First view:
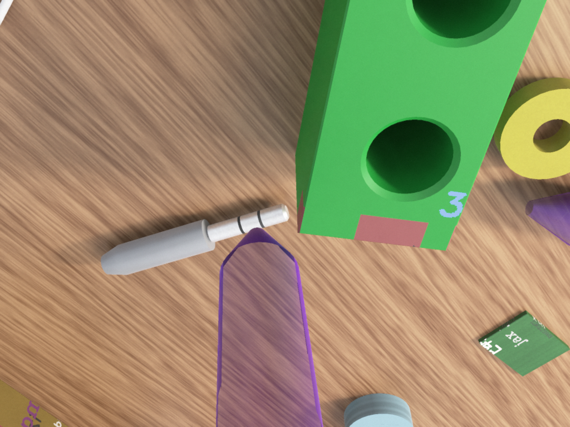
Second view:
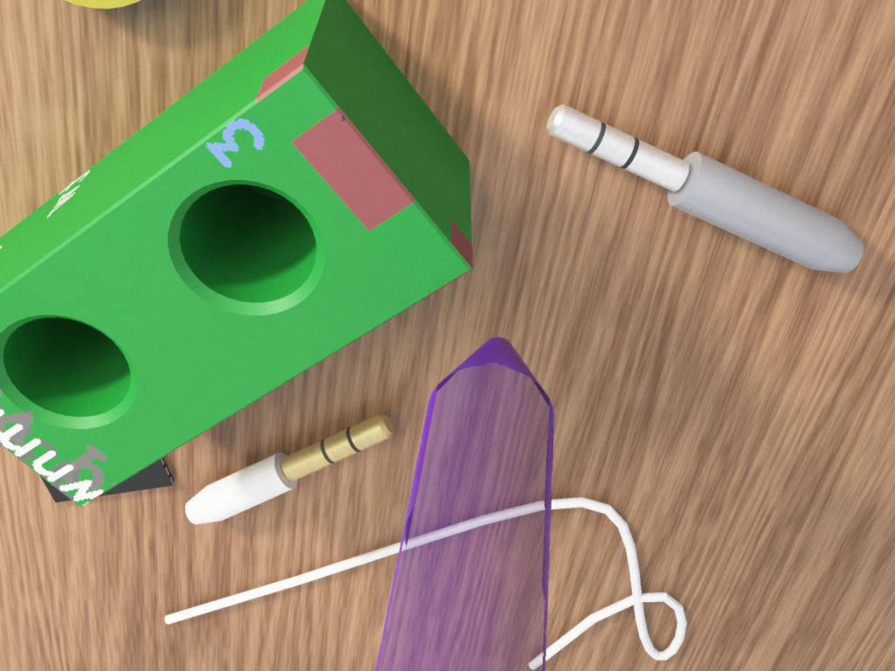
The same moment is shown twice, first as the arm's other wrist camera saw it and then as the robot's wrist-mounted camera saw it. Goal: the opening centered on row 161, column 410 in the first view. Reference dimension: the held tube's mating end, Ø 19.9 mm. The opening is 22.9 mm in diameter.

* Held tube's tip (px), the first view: [257, 235]
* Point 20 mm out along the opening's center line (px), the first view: [424, 205]
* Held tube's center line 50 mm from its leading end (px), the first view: [265, 370]
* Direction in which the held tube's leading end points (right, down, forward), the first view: [-0.07, -0.53, 0.85]
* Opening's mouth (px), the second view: [246, 250]
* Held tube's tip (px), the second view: [498, 348]
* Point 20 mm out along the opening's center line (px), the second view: [224, 317]
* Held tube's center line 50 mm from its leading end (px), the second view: [471, 575]
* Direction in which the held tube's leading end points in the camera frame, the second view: [0.11, -0.58, 0.81]
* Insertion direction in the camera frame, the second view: [0.01, -0.58, 0.82]
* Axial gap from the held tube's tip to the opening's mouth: 6.6 mm
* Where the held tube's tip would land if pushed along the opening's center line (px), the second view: [496, 326]
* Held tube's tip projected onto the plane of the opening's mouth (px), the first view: [257, 220]

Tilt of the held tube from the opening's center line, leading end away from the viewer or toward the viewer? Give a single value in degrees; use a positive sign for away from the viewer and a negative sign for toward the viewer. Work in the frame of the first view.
4

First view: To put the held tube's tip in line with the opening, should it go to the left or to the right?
Right

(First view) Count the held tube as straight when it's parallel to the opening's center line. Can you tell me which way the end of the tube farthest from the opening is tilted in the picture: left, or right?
Right

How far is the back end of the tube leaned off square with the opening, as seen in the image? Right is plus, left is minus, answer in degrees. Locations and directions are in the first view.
5°

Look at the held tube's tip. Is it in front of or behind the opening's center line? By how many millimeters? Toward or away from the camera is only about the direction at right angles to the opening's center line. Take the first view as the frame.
Behind, 13.7 mm

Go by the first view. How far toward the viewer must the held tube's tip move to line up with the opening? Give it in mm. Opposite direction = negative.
13.7
